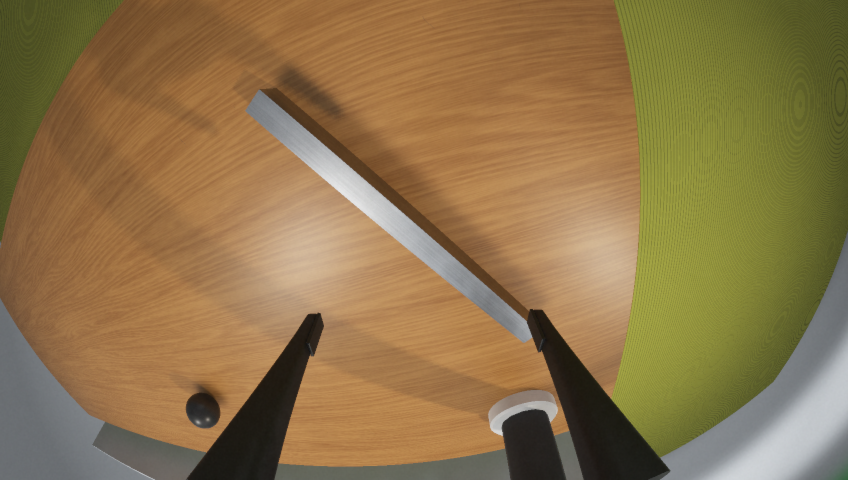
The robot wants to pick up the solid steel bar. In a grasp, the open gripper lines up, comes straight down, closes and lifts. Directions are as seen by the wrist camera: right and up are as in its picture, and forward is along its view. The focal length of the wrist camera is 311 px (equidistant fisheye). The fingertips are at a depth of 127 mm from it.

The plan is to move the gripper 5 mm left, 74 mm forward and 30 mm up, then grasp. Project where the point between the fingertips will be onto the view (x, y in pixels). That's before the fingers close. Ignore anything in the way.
(417, 245)

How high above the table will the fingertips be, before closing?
31 mm

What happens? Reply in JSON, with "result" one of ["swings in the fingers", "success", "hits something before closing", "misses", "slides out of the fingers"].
{"result": "misses"}
